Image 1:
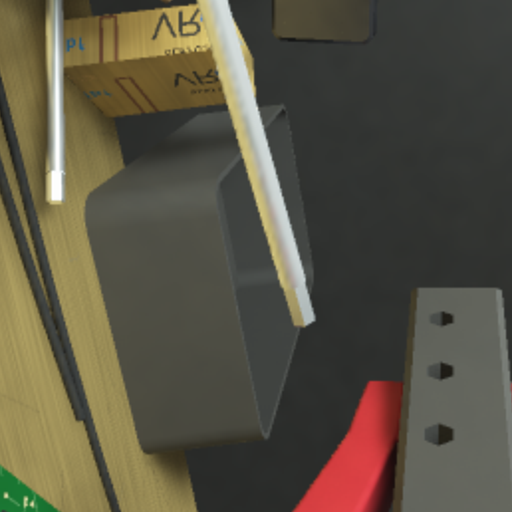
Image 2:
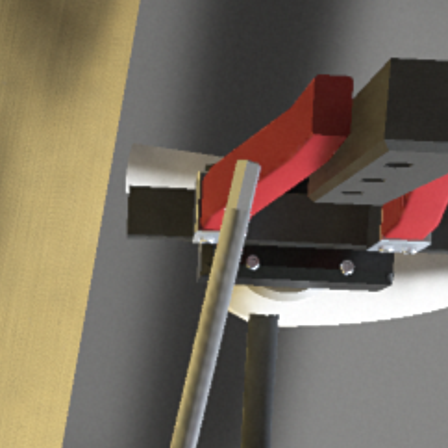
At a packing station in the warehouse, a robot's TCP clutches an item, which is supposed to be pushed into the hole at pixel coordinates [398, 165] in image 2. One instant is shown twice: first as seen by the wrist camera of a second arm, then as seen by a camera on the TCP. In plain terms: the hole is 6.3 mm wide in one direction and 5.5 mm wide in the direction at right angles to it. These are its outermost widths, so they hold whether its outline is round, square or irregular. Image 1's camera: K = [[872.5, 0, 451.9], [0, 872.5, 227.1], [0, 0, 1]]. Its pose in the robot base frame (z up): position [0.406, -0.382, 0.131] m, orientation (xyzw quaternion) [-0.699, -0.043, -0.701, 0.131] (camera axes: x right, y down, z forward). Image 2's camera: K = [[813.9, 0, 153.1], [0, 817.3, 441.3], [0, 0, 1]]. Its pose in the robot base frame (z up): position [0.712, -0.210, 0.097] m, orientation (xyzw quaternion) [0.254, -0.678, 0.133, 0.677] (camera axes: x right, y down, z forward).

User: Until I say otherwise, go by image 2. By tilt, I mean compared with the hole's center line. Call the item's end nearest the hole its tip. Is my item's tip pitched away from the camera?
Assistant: Yes.
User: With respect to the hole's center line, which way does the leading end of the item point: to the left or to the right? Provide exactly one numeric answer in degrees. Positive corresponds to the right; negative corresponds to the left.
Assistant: 9.8
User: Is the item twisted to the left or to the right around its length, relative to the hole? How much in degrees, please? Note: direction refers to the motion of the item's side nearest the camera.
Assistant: Hard to tell from this view: probably between 19.0° left and 14.0° right. A closer look or another angle would help.
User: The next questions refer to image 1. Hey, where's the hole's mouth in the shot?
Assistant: (441, 318)
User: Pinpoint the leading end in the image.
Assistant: (304, 321)
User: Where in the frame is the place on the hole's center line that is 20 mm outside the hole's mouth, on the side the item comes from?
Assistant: (441, 240)
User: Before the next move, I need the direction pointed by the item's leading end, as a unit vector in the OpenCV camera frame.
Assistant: [0.17, 0.88, 0.44]
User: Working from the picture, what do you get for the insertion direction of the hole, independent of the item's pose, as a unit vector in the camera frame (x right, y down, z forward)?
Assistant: [-0.01, 0.89, 0.45]
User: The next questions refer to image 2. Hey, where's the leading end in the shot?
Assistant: (249, 162)
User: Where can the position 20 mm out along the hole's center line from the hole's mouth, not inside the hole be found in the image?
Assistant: (389, 264)
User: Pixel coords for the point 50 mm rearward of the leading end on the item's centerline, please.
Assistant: (194, 396)
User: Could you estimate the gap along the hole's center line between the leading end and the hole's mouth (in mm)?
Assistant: 0.5 mm
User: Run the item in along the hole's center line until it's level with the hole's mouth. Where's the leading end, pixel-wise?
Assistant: (249, 160)
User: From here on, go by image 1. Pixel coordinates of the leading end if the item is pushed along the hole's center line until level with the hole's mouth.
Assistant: (304, 323)
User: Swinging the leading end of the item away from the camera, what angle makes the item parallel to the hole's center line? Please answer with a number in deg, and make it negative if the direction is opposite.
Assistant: 1.4
